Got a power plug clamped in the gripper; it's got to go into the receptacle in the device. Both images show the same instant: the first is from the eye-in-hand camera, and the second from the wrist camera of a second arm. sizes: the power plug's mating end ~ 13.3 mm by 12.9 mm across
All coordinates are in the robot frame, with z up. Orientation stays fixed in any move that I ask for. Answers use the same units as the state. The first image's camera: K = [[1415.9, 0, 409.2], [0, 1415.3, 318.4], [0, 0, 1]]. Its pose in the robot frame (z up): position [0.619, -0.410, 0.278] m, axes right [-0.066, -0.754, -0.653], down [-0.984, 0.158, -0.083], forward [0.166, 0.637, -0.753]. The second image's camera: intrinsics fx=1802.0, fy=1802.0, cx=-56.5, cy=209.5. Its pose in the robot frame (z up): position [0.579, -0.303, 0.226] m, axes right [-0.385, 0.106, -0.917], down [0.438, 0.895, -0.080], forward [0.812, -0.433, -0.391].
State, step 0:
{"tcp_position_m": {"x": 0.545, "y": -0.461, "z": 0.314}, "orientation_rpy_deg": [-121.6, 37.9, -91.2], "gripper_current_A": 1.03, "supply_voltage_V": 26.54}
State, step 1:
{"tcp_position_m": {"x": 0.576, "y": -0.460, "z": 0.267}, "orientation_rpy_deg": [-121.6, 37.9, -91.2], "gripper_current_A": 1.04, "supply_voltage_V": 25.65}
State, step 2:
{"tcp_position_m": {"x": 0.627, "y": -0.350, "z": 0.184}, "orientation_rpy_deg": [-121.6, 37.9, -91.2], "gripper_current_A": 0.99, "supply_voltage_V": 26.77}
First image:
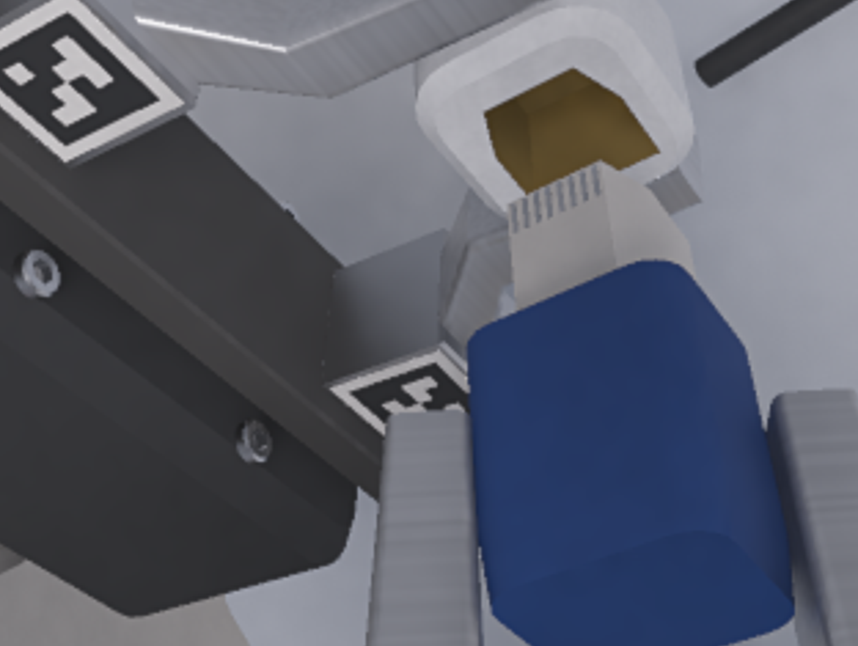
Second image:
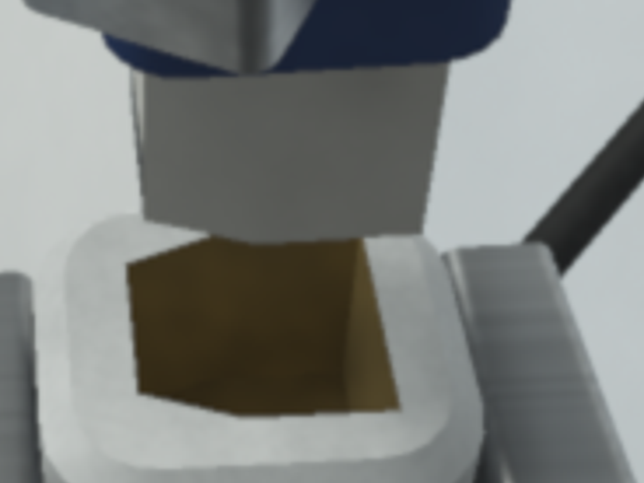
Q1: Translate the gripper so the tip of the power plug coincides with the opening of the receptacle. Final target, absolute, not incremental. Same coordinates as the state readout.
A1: {"x": 0.637, "y": -0.345, "z": 0.179}
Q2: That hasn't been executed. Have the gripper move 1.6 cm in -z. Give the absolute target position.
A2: {"x": 0.627, "y": -0.350, "z": 0.168}
